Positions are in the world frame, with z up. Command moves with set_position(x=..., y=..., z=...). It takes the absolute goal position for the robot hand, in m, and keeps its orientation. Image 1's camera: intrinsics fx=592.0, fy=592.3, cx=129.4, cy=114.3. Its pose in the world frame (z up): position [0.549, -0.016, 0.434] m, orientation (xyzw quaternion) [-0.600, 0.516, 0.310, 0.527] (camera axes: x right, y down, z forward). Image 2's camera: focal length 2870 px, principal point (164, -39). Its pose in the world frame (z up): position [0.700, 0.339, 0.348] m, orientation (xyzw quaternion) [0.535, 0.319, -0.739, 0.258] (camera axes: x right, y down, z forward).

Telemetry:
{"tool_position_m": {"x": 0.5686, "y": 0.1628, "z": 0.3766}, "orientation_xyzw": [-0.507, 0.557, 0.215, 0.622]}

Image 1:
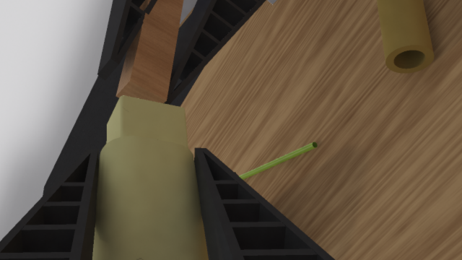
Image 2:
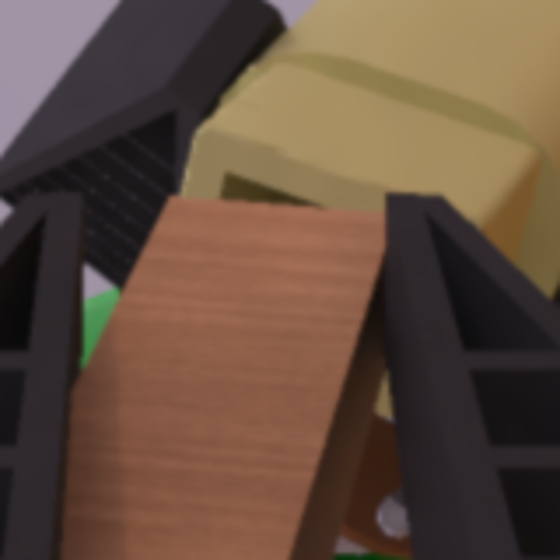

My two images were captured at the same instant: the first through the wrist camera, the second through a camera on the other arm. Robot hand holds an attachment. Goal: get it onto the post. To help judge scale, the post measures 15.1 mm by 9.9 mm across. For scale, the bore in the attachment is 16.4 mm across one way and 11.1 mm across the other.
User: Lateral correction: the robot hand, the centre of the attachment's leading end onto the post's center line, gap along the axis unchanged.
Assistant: set_position(x=0.5658, y=0.1677, z=0.3777)
